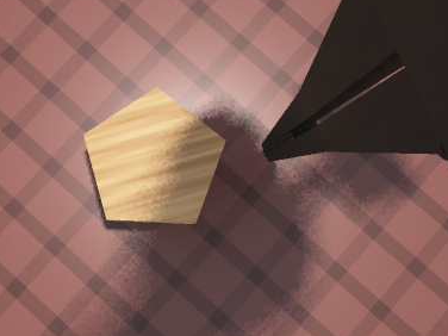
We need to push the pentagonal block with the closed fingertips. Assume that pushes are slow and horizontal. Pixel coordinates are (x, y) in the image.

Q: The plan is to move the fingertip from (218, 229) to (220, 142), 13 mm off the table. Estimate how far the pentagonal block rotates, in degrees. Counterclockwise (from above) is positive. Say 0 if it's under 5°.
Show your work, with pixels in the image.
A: In the image, it goes mostly up.
The center of mass is at (153, 164).
The push's line passes right of the center of mass.
Pushing up, right of the center of mass, turns it counterclockwise.
Answer: 13
